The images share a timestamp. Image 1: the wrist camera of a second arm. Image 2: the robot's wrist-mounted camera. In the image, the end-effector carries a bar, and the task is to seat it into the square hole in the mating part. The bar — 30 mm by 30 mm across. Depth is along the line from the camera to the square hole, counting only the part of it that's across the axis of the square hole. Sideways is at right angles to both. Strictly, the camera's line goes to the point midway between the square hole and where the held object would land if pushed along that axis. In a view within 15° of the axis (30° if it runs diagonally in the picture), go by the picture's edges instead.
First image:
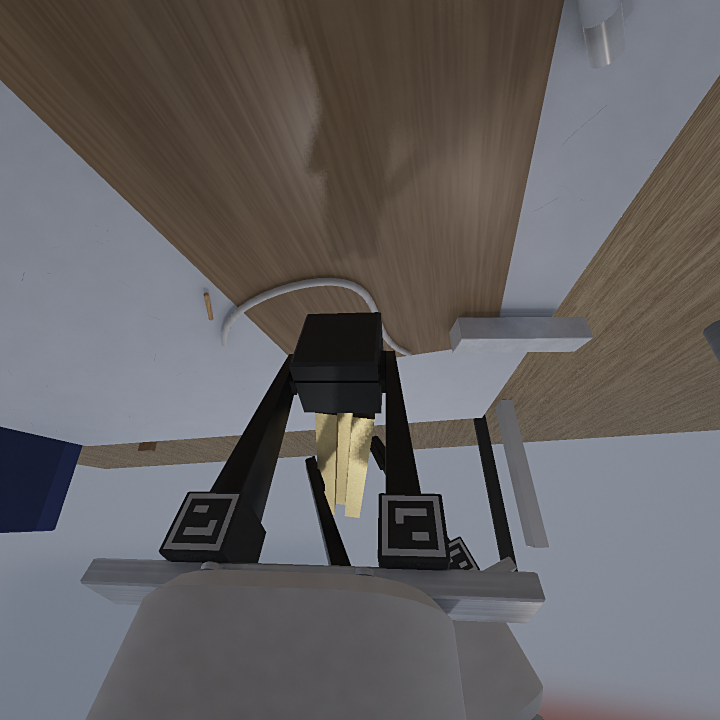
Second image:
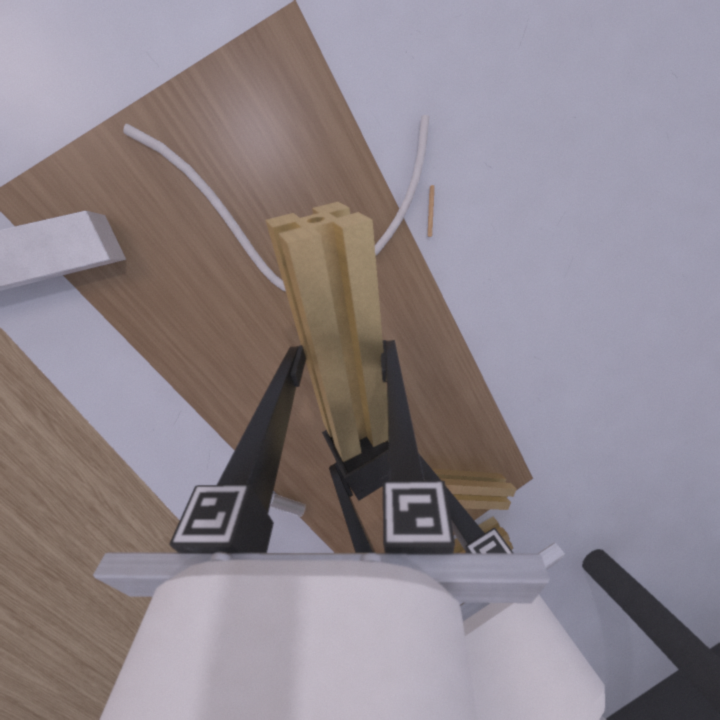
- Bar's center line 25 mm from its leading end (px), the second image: (350, 402)
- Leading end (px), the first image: (348, 393)
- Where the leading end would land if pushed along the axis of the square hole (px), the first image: (346, 384)
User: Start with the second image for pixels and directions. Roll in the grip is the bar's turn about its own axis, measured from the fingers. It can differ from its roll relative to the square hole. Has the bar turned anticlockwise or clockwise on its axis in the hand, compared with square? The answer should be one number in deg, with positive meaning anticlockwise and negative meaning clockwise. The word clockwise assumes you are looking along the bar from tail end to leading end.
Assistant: +28.4
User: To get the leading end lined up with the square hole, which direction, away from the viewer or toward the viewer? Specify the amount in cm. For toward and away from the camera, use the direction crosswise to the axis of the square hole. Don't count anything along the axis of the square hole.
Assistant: 0.0 cm
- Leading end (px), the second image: (356, 431)
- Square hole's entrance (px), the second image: (359, 438)
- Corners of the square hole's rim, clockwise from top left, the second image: (327, 433), (369, 408), (394, 443), (346, 471)
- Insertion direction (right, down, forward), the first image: [-0.09, -0.73, -0.68]
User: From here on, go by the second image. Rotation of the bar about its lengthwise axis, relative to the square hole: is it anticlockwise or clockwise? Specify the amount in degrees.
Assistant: 0.2° anticlockwise
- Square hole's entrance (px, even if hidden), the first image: (346, 384)
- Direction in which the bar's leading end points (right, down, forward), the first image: [0.06, -0.73, -0.68]
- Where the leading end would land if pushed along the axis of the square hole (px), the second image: (359, 437)
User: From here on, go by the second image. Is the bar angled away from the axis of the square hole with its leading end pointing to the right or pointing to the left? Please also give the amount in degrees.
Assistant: 9.0° left
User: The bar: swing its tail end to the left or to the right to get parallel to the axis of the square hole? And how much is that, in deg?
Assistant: 9.0° left
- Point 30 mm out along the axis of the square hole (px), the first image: (353, 419)
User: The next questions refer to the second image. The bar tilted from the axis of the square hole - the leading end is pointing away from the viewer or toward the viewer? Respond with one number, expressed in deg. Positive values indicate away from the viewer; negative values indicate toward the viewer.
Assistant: -0.1
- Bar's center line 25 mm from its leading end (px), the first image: (346, 421)
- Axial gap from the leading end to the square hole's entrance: 0.7 cm
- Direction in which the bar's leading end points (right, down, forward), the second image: [0.11, 0.76, 0.64]
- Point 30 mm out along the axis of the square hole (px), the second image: (345, 408)
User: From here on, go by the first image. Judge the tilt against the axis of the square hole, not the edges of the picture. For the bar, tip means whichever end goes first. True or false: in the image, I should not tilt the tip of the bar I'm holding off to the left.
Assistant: False
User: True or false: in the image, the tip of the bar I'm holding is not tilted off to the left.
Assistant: True
